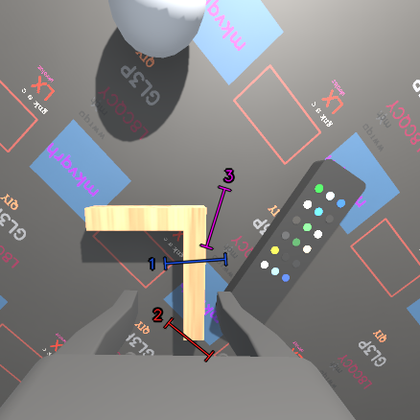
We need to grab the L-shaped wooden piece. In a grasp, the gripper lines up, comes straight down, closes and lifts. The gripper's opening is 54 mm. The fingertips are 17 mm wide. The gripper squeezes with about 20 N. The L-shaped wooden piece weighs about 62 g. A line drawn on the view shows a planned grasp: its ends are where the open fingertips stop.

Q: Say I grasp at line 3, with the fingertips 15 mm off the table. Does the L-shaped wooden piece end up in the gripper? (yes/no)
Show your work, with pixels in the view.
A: Open fingertips: [206, 246] and [224, 188]
Way in: a finger hits the L-shaped wooden piece at [199, 247].
Answer: no
